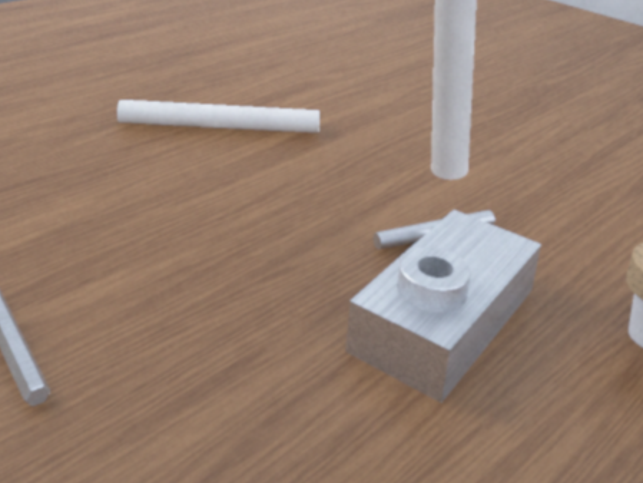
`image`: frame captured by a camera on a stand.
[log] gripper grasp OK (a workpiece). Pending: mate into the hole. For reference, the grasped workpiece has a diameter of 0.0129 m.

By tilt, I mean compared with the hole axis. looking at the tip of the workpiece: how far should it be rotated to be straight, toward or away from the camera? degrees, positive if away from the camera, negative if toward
-7°
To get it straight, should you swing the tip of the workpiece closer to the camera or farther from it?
closer
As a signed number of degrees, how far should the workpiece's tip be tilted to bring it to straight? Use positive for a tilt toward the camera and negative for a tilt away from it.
+7°
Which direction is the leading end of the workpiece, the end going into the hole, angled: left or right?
right
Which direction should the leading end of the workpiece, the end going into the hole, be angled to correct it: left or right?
left
